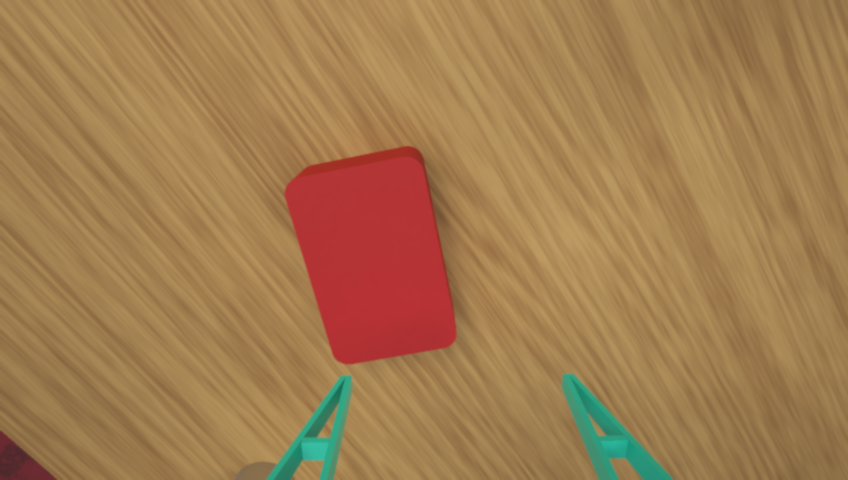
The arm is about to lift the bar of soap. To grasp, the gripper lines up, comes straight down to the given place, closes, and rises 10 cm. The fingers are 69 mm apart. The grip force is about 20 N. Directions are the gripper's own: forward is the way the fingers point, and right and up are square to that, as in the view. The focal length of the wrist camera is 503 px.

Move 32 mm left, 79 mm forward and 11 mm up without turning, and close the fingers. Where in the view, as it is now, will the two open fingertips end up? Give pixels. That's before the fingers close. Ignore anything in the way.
(305, 261) and (452, 260)

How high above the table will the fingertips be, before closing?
8 mm

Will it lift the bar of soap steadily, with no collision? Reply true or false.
true
